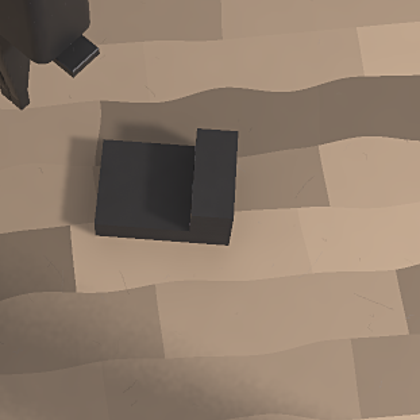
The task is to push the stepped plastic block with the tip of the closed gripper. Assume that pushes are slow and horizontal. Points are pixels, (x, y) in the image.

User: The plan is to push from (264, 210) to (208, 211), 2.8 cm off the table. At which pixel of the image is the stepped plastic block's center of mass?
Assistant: (178, 189)

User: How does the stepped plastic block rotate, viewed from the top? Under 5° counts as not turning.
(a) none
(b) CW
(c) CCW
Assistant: b
